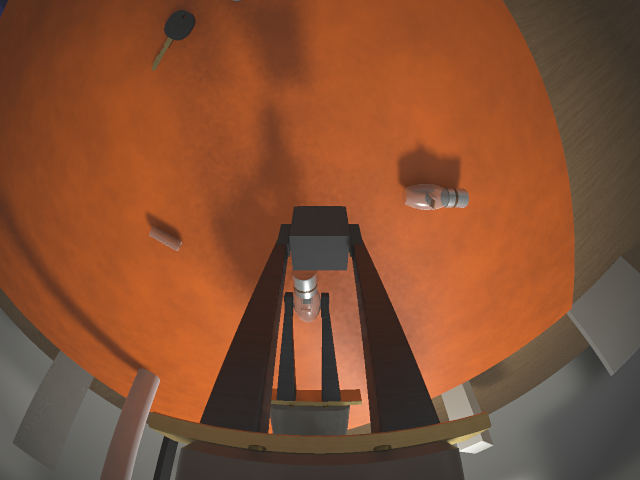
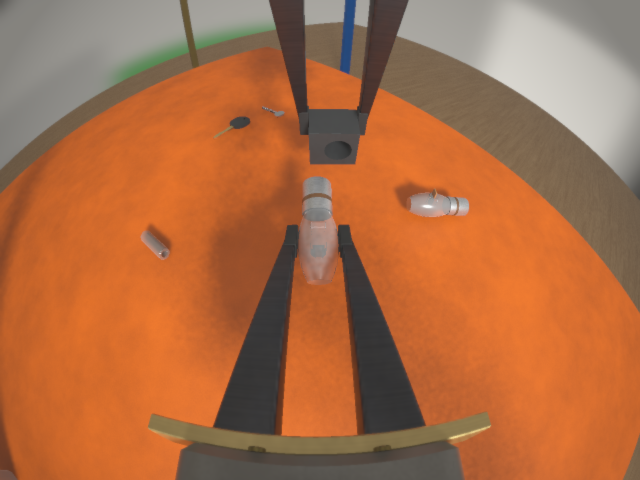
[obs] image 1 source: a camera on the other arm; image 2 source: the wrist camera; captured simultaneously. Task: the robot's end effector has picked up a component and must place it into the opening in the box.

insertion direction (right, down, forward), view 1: [0.00, -0.77, -0.63]
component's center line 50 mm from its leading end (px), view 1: (307, 308)
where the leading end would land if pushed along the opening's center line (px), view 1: (302, 246)
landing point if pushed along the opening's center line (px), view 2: (316, 157)
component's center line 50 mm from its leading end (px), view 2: (318, 259)
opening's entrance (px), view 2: (338, 150)
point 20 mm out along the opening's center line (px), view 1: (324, 274)
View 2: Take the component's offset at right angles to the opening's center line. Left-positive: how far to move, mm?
-15 mm
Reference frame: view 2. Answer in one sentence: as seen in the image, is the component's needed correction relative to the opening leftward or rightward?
Its needed correction is rightward.
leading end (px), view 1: (304, 270)
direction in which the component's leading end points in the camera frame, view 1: [-0.02, -0.74, -0.67]
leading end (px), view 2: (316, 184)
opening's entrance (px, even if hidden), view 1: (324, 253)
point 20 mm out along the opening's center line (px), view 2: (339, 173)
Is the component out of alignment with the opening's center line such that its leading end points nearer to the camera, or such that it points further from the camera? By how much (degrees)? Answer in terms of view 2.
nearer, 2.7°
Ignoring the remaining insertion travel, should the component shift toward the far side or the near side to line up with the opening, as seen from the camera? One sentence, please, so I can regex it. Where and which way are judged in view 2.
It should shift toward the near side.
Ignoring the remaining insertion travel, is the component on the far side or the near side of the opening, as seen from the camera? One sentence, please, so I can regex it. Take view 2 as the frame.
It is on the far side.
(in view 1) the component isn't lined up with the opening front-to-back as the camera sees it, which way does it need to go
forward, toward the camera
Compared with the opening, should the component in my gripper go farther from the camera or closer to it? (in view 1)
It should go closer to the camera.
